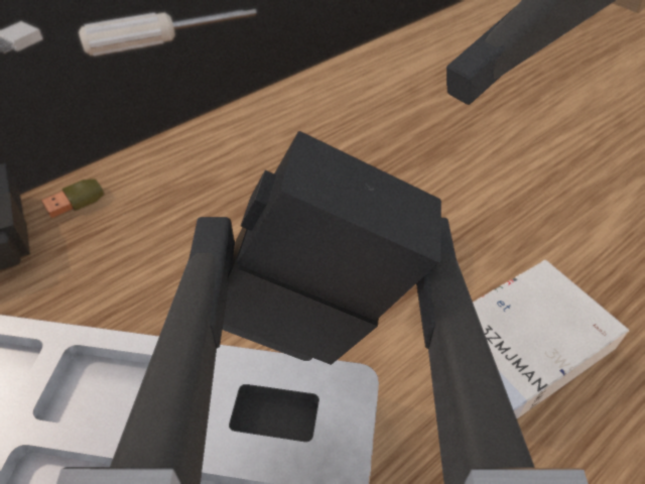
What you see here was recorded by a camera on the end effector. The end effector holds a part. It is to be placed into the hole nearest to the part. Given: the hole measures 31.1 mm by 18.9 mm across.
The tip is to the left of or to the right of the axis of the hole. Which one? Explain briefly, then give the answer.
Tip at (269, 321), hole at (274, 411)
Gap along the axis ≈ 60.6 mm
Pushed straight in, it lands at (280, 415)
Its miss has a component of 5.3 px to the right
Scale that way ≈ 2.75 px/mm
Offset = 5.3 / 2.75 = 1.9 mm
Final answer: right
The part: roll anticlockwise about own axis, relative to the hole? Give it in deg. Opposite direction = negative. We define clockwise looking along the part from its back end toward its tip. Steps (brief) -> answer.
Across its tip, its midline runs from (224, 303) to (312, 338)
Matched to the hole, that would run from (224, 303) to (312, 338)
So it's rolled about 0°
Final answer: 0
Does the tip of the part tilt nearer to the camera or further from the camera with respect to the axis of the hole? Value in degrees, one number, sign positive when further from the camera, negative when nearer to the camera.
9
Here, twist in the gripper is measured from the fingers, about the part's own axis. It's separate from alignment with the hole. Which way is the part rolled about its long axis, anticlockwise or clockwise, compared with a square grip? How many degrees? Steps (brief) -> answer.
Across its tip, its midline runs from (224, 303) to (312, 338)
Square in the fingers, that would run from (222, 310) to (312, 331)
So it's rolled about 10° clockwise
Final answer: clockwise, 10°
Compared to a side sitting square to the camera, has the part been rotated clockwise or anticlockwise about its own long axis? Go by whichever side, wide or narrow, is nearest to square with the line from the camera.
anticlockwise
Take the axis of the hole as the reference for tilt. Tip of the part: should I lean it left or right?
Right.
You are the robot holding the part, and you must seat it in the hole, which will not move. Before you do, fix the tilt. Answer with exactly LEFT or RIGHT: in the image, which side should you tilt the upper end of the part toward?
LEFT
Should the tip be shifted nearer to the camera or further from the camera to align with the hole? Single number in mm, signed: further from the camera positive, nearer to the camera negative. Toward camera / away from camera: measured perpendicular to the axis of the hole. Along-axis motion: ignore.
1.7
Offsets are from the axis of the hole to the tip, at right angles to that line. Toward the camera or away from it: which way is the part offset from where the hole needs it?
Toward
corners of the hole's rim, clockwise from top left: (240, 383), (320, 394), (312, 443), (226, 430)
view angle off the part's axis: 35°
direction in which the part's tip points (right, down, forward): [-0.43, 0.56, 0.71]
